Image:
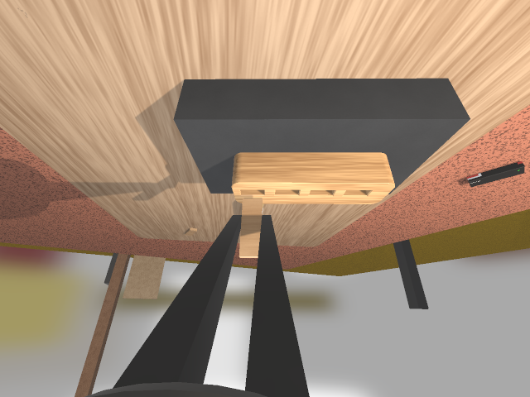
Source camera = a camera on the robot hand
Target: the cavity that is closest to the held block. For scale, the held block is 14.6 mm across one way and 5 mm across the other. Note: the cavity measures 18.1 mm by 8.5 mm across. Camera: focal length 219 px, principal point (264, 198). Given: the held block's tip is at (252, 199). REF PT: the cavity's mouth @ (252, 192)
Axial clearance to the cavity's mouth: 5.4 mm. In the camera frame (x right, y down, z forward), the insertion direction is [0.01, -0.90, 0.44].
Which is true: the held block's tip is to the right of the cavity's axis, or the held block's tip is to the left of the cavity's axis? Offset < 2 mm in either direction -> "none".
none
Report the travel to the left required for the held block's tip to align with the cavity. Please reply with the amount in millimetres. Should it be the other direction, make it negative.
0.6
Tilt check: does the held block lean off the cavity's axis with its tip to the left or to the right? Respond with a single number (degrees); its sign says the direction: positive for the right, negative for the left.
0
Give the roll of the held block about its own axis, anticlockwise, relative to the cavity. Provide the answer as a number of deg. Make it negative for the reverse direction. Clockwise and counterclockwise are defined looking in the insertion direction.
0
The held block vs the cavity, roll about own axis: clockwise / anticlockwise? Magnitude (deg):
0 degrees
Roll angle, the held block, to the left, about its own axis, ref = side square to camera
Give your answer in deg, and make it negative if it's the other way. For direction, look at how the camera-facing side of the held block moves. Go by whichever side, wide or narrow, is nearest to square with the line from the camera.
5
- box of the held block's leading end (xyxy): [242, 197, 262, 201]
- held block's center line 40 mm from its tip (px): (250, 252)
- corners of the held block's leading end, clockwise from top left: (242, 197), (262, 198), (262, 201), (243, 200)
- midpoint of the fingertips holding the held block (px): (252, 218)
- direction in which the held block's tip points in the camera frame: [0.01, -0.90, 0.45]
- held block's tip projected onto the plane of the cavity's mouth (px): (253, 193)
